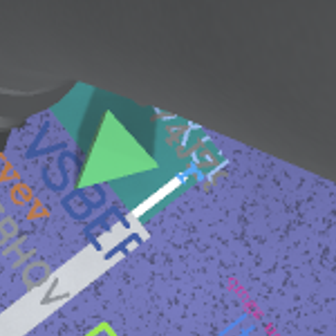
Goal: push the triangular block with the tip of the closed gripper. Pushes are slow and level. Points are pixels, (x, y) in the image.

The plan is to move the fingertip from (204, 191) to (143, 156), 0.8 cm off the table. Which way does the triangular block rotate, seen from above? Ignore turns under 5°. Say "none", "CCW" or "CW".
CCW
